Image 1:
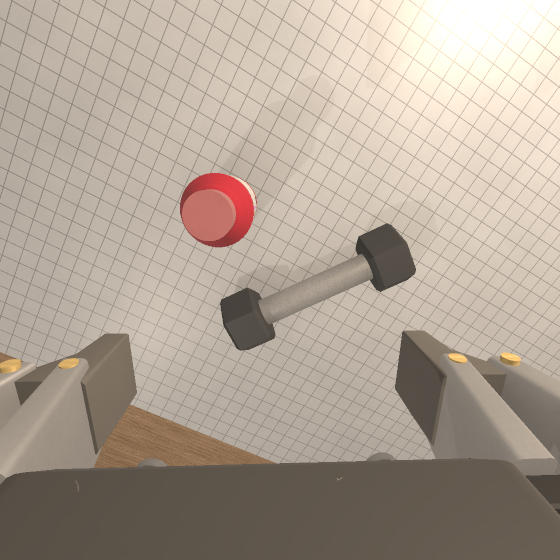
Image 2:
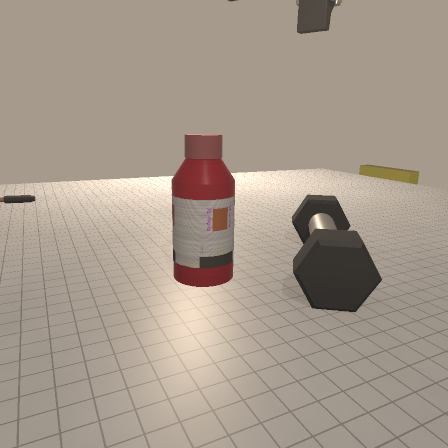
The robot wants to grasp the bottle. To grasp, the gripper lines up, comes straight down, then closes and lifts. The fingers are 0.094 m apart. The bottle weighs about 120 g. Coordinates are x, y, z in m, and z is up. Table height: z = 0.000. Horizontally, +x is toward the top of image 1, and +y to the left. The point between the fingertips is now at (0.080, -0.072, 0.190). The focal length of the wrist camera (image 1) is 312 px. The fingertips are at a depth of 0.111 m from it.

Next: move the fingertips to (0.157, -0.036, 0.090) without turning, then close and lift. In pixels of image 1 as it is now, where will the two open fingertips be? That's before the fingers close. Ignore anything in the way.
(121, 155) and (284, 156)

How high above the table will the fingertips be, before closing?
0.090 m

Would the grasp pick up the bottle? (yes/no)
no

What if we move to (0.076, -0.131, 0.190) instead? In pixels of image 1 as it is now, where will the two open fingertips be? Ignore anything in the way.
(302, 371) and (554, 367)

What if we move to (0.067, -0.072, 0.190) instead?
(137, 397) and (394, 392)

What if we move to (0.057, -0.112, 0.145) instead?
(254, 355) and (434, 352)

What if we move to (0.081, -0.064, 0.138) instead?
(158, 307) and (342, 306)

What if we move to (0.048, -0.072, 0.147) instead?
(176, 374) and (358, 371)

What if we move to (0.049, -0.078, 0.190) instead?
(159, 436) and (403, 431)

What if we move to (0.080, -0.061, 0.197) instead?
(89, 376) and (373, 372)

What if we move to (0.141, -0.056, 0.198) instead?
(28, 182) and (378, 185)
